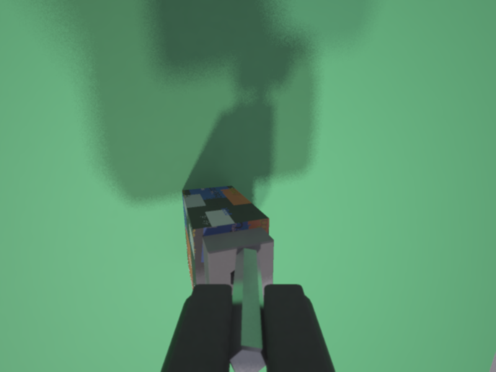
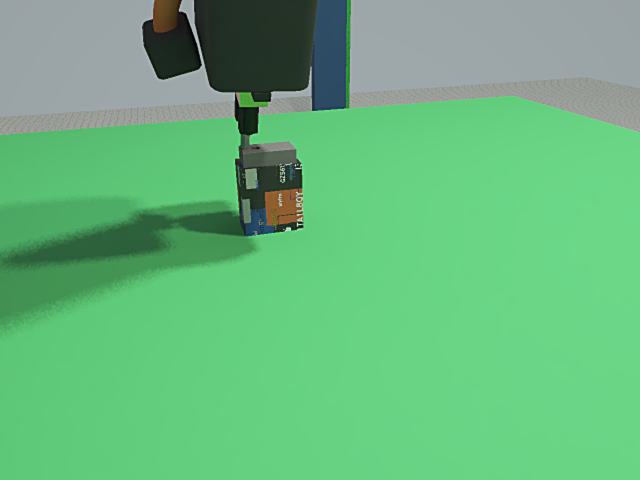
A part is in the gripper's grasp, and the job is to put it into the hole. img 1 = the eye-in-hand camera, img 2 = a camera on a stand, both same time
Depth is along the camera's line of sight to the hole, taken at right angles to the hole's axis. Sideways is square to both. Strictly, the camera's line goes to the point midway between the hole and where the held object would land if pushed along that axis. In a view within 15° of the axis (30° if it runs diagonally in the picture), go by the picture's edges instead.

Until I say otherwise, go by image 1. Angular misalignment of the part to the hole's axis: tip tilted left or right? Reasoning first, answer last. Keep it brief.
Tip at [247, 257]
30 mm back along its center line: [247, 353]
If it were straight, that would be at [300, 340]
The difference has a component of 53.3 px left
At about 5.59 px/mm, that's 53.3 / 5.59 = 9.5 mm
Its back end leans asin(9.5 / 30) = 18° that way, so its tip points right
Answer: right

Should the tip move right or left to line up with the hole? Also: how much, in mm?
left, 4.6 mm

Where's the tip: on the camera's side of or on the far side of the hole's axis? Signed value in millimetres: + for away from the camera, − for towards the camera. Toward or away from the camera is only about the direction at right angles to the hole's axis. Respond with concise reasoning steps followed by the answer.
Image 1: tip at [247, 257], hole at [241, 276]
Image 2: tip at [244, 146], hole at [255, 148]
Let g be the gap along the axis, d the offset away from image 1's camera, and s the offset to the right in image 1
s ≈ 4.6 mm
In image 1 it looks -3.7 mm out along the axis: 0.63 g + 0.77 d - 0.04 s = -3.7
In image 2 it looks 1.3 mm out along the axis: 0.96 g + 0.15 d + 0.23 s = 1.3
Solving: g = 1.1 mm, d = -5.5 mm
Answer: -5.5

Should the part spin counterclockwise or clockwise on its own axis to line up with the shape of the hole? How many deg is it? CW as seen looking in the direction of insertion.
clockwise, 18 degrees
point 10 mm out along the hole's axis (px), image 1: [252, 297]
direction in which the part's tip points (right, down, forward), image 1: [0.00, -0.29, 0.96]
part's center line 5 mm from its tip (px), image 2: [245, 140]
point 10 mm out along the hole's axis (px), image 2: [254, 134]
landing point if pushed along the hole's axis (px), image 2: [245, 148]
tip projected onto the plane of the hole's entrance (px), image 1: [246, 255]

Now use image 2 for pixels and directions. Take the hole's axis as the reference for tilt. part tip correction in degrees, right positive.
5
